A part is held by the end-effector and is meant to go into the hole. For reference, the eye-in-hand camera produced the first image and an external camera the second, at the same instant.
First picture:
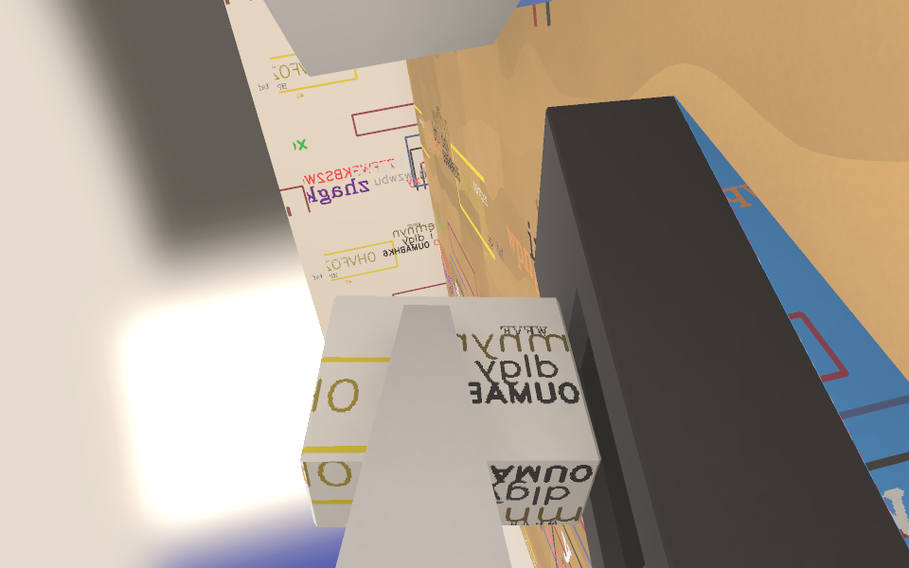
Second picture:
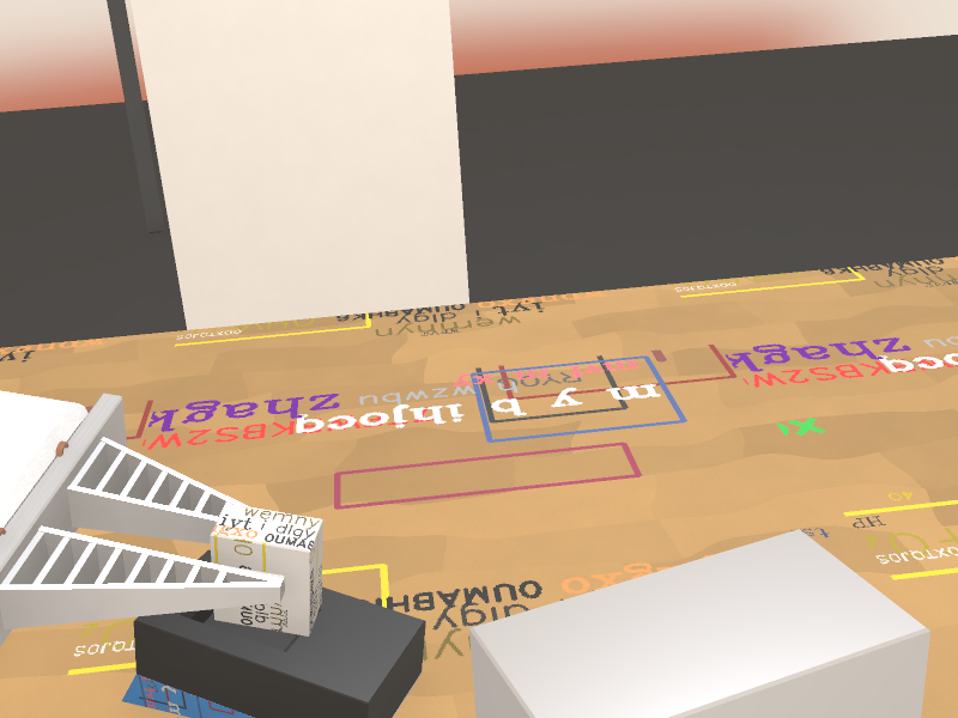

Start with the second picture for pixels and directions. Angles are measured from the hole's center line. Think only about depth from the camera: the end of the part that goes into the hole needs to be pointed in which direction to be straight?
Toward the camera

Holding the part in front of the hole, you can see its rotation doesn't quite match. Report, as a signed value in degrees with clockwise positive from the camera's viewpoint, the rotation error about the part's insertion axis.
-13 degrees

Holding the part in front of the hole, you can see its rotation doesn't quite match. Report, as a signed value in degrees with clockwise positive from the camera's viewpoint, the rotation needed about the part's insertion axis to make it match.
+13 degrees

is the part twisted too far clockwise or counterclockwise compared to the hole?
counterclockwise

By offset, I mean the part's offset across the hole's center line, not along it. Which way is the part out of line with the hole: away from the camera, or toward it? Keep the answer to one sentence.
It is out of line toward the camera.

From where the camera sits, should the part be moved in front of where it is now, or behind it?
behind

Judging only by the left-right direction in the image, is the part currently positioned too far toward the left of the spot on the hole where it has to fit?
No
